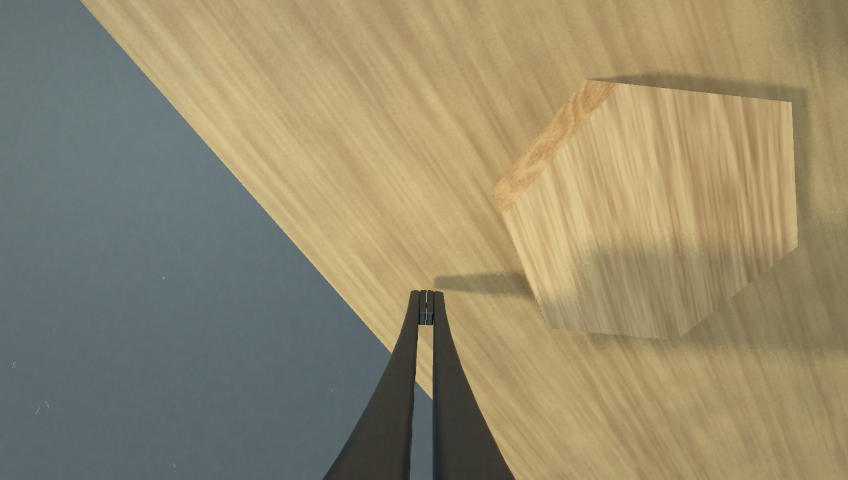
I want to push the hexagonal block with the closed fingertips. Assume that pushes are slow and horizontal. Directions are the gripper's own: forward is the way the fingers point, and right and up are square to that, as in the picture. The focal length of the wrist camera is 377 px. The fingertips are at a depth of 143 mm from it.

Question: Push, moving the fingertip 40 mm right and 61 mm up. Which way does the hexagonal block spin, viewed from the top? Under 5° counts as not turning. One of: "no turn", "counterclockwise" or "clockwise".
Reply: clockwise
